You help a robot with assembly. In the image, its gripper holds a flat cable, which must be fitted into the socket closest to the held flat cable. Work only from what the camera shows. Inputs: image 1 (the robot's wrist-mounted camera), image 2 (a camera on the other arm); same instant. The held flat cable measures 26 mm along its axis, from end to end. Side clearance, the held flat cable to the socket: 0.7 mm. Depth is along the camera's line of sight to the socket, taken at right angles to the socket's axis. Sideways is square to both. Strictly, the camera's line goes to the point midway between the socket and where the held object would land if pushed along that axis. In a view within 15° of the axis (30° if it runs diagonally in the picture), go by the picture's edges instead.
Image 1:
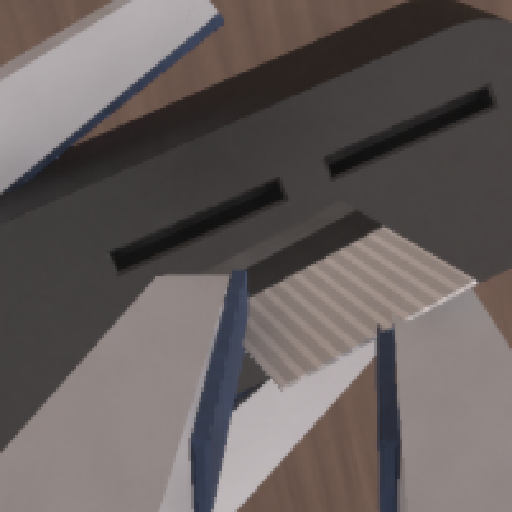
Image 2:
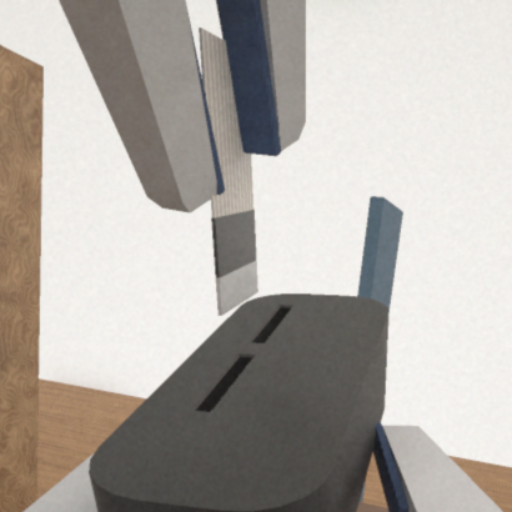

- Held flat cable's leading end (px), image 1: (264, 242)
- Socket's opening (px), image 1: (198, 226)
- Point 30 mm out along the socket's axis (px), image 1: (259, 353)
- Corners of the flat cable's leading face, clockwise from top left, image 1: (187, 280), (338, 201), (340, 205), (189, 285)
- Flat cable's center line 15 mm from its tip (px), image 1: (323, 289)
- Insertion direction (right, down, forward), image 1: [-0.23, -0.34, 0.91]
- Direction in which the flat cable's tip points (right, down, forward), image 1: [-0.33, -0.27, 0.90]
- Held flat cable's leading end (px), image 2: (239, 303)
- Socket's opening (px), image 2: (225, 380)
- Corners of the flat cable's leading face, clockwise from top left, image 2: (218, 315), (254, 292), (257, 292), (222, 315)
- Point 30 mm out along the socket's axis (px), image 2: (199, 92)
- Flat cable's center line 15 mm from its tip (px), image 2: (232, 164)
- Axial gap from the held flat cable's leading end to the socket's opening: 8 mm
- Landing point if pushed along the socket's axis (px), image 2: (244, 366)
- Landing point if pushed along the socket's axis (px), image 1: (247, 216)

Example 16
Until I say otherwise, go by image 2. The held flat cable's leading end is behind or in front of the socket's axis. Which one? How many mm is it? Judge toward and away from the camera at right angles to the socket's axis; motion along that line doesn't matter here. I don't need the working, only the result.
4 mm behind

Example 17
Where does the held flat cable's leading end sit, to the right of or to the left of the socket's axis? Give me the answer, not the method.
Right

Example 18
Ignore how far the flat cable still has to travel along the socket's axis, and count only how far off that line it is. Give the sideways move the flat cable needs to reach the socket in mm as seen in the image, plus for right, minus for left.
-2 mm

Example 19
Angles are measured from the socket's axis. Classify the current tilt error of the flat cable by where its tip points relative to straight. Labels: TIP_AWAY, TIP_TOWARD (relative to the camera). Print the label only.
TIP_TOWARD

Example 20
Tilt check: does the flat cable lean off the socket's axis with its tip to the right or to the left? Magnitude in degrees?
1° left

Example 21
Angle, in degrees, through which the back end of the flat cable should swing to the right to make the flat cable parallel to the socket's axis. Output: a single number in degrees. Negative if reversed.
-1

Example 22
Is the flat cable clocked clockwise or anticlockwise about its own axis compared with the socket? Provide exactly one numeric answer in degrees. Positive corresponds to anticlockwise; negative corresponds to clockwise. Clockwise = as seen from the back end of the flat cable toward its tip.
1

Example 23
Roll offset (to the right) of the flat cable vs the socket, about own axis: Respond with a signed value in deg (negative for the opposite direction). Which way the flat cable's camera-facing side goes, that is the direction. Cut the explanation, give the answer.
1

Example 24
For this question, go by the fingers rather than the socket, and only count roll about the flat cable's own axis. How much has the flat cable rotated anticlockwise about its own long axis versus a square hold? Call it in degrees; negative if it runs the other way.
23

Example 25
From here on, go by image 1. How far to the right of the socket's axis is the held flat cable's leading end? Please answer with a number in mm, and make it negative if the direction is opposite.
4
